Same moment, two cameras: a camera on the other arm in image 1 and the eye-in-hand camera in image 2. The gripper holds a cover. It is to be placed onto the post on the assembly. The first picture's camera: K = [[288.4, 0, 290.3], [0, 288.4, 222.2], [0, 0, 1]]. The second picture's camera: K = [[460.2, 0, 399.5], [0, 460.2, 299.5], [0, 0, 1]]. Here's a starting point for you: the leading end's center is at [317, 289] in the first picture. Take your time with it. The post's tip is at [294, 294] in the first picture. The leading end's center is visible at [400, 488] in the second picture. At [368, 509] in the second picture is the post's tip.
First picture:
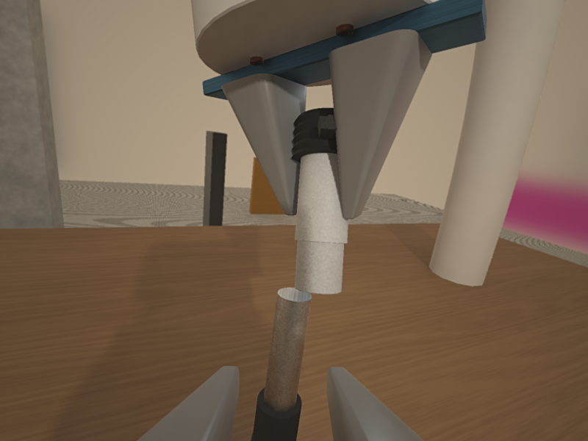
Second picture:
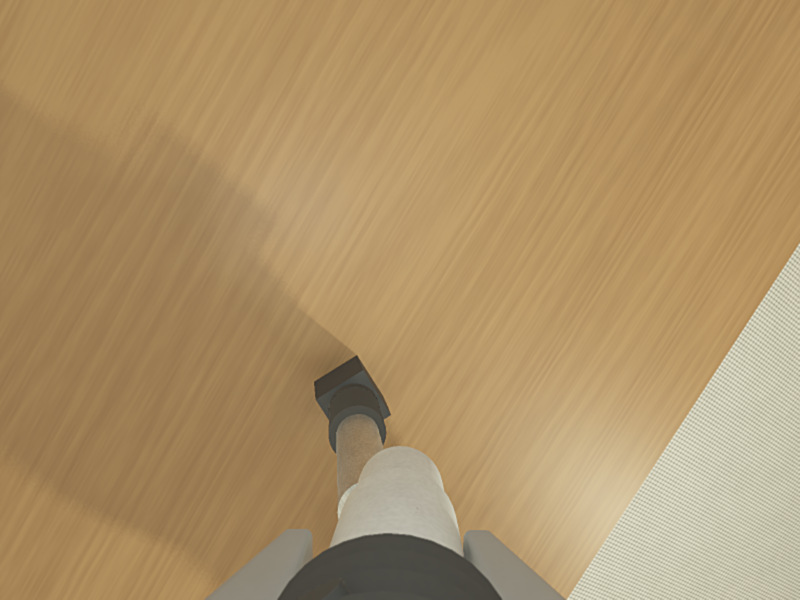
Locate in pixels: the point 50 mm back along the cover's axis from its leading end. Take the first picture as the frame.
[325, 160]
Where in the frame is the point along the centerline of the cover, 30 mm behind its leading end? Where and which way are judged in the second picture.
[396, 563]
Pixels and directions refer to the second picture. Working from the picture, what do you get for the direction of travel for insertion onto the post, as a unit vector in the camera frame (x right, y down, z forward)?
[-0.14, -0.07, 0.99]
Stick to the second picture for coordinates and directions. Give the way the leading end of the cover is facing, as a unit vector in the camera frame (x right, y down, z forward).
[0.02, 0.05, 1.00]
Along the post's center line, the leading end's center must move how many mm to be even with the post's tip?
2.6 mm
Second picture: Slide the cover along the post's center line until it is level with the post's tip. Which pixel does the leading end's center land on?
[398, 482]
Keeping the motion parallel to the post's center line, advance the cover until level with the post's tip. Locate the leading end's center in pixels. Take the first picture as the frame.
[316, 296]
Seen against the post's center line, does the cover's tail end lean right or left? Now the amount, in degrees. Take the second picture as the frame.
left, 8°
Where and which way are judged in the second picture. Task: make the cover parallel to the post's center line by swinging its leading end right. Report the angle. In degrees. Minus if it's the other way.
-8
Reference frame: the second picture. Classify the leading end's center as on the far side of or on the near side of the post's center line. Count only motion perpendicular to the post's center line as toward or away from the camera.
near side
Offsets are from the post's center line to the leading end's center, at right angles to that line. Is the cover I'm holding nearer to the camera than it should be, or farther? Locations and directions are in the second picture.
It's nearer than it should be.
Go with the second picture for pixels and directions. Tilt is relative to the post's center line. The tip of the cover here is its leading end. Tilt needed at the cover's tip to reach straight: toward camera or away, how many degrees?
Toward, 9°
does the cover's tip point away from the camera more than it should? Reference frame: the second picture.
yes
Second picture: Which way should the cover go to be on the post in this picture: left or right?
left
